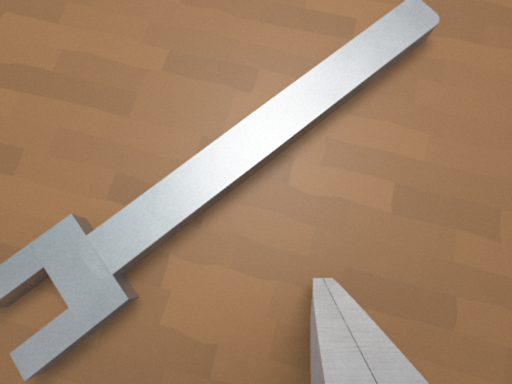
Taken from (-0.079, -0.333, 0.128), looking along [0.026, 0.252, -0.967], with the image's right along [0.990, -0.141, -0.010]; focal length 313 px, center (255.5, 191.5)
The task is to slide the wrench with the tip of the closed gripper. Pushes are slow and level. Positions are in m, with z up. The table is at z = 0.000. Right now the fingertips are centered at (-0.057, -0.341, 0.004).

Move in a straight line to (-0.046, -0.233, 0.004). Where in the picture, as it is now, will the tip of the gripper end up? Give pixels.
(298, 45)

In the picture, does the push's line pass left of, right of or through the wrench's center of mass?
Right of it

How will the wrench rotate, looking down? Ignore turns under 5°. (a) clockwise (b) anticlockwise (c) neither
b
